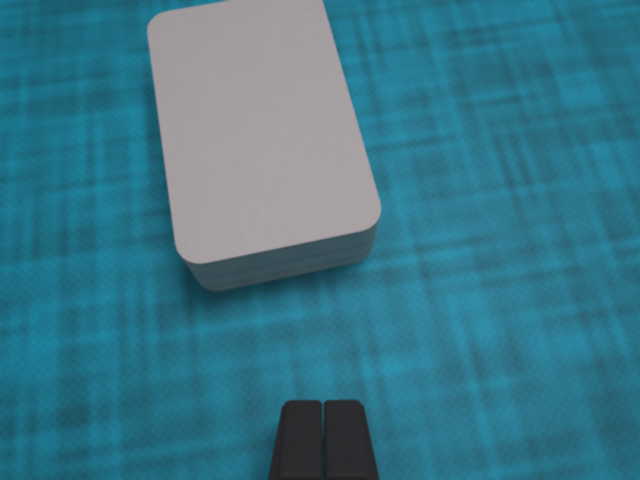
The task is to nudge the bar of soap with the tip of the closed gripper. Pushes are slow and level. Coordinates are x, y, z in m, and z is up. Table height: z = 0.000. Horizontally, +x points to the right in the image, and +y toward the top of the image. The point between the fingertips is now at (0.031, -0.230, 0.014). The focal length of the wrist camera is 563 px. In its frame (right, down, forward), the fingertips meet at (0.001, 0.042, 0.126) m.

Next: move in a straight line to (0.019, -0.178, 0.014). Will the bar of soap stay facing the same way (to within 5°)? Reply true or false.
true

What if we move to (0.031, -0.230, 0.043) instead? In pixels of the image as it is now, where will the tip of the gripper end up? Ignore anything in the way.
(322, 416)

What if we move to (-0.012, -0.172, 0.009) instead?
(163, 204)
